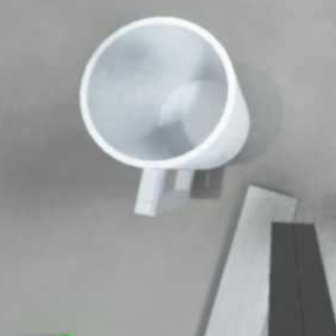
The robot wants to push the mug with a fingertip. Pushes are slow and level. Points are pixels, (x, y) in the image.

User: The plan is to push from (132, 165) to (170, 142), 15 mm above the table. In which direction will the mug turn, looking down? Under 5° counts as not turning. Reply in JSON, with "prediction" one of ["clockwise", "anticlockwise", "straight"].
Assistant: {"prediction": "straight"}
